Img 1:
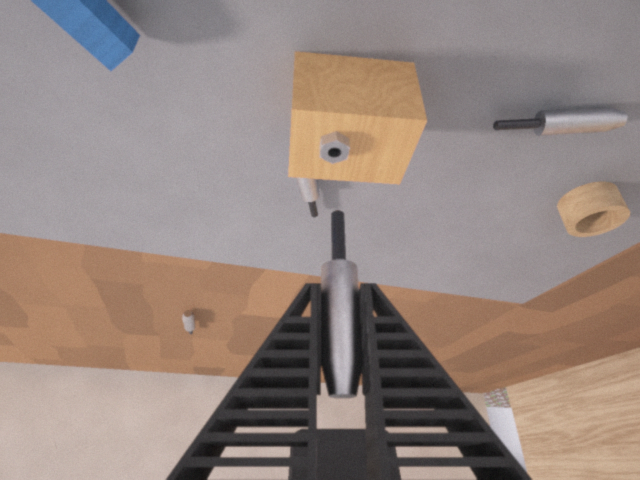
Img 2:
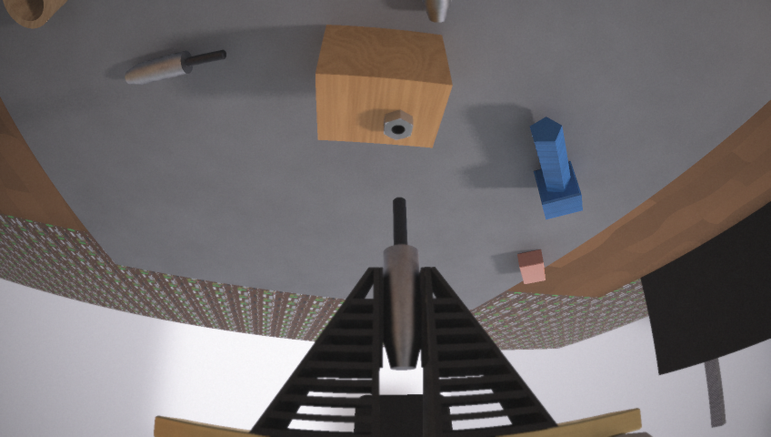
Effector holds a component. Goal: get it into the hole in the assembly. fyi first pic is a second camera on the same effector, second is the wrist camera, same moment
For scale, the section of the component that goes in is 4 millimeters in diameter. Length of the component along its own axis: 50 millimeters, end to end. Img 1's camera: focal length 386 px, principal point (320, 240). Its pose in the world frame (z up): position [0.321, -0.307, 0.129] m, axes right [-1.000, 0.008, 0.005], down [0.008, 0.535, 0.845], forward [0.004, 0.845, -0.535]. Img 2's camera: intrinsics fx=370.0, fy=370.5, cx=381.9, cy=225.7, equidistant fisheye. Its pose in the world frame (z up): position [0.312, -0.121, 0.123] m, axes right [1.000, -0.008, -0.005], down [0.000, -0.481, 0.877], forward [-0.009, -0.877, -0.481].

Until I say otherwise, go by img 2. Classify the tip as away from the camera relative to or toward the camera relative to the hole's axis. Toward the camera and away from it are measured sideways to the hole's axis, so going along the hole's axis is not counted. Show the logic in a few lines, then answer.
Img 2: tip at (399, 199), hole at (398, 129)
Img 1: tip at (337, 212), hole at (334, 152)
Let g be the gap along the axis, d the offset away from img 2's camera, and s the offset to the right in img 2
s ≈ -0.3 mm
In img 2 it looks 21.2 mm out along the axis: 0.72 g + 0.69 d = 21.2
In img 1 it looks 17.2 mm out along the axis: 0.71 g - 0.71 d = 17.2
Solving: g = 26.9 mm, d = 2.7 mm
Answer: Away
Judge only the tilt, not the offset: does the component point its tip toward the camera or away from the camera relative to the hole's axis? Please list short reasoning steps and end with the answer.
Tip at (399, 199)
50 mm back along its center line: (403, 367)
If it were straight, that would be at (401, 368)
The difference has a component of 0.7 px toward the camera
At about 0.46 px/mm, that's 0.7 / 0.46 = 1.5 mm
Its rear end leans asin(1.5 / 50) = 2° that way, so its tip points away from the camera
Answer: Away
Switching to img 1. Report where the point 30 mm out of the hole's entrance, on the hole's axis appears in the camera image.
(337, 226)
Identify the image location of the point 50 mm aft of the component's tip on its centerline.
(342, 395)
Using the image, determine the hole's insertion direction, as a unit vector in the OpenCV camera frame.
[0.00, -0.85, 0.53]
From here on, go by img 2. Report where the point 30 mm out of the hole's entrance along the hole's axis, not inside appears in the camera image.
(400, 203)
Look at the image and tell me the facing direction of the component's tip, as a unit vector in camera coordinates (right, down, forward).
[0.00, -0.86, 0.51]
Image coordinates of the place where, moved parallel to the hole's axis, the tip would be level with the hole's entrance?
(397, 134)
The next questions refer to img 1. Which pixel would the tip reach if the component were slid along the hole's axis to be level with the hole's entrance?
(335, 146)
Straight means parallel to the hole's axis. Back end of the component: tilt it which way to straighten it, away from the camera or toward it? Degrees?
Toward the camera, 2°
